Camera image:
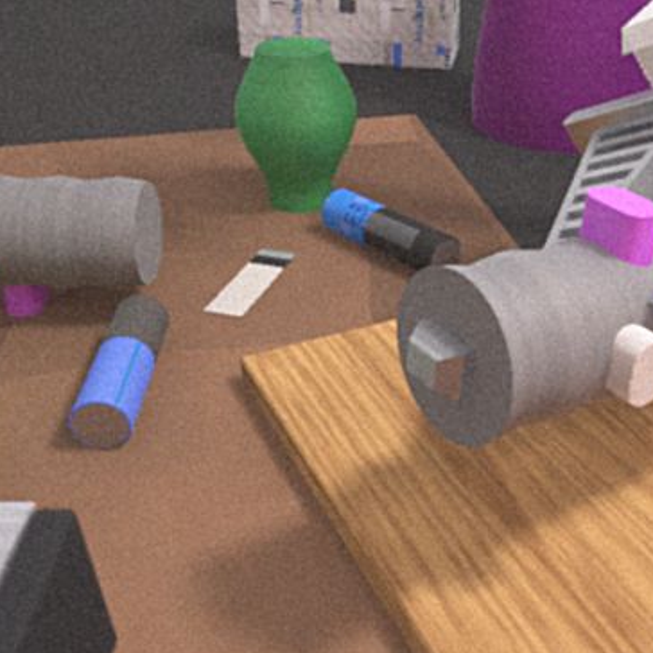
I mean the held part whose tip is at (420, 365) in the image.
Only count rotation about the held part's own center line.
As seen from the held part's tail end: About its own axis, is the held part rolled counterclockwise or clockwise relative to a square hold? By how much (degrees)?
27.8 degrees counterclockwise

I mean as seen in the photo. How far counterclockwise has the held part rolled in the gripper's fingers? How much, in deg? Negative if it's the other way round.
-27.8
